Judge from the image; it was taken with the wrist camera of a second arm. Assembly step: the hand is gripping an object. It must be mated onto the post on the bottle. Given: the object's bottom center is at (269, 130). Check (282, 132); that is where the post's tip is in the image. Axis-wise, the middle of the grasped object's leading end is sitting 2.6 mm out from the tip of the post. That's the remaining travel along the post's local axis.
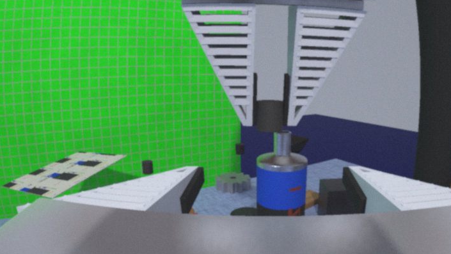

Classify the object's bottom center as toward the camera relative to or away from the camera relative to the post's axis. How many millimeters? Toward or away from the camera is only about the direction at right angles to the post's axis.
Unclear from this view: probably between 18.0 mm toward and 4.0 mm toward. A closer look or another angle would help.
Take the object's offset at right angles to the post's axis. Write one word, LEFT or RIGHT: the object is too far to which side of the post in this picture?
LEFT
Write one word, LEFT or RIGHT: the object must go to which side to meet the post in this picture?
RIGHT
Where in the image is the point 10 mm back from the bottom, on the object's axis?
(269, 113)
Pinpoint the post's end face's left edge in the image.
(274, 131)
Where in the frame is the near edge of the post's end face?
(282, 133)
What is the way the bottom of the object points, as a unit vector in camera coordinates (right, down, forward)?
[-0.02, 0.99, 0.15]
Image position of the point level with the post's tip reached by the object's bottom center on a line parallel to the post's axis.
(269, 134)
